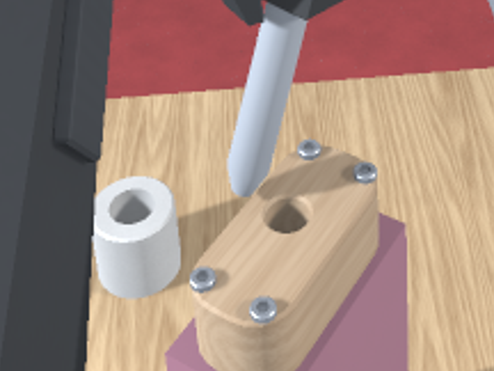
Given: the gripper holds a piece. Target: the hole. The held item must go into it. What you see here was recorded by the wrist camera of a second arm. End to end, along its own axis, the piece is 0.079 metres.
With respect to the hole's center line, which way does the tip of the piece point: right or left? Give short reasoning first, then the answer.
Tip at x=242, y=189
50 mm back along its center line: x=284, y=20
If it were straight, that would be at x=229, y=37
The difference has a component of 57.1 px right
At about 3.91 px/mm, that's 57.1 / 3.91 = 14.6 mm
Its top leans asin(14.6 / 50) = 17° that way, so its tip points left
Answer: Left
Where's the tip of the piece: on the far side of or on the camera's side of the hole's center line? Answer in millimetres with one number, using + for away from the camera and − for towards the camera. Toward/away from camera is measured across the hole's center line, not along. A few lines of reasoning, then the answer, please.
Tip at x=242, y=189, hole at x=287, y=213
Gap along the axis ≈ 2.5 mm
Pushed straight in, it lands at x=243, y=196
Its miss has a component of 21.1 px away from the camera
Scale that way ≈ 2.88 px/mm
Offset = 21.1 / 2.88 = 7.3 mm
Answer: 7.3
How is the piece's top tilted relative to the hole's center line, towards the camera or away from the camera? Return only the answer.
Away
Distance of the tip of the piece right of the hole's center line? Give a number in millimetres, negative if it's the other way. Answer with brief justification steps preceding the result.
Tip at x=242, y=189, hole at x=287, y=213
Gap along the axis ≈ 2.5 mm
Pushed straight in, it lands at x=243, y=196
Its miss has a component of 43.1 px left
Scale that way ≈ 3.76 px/mm
Offset = 43.1 / 3.76 = 11.5 mm
Answer: -11.5
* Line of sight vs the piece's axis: 58 deg
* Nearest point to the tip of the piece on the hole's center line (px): x=287, y=205
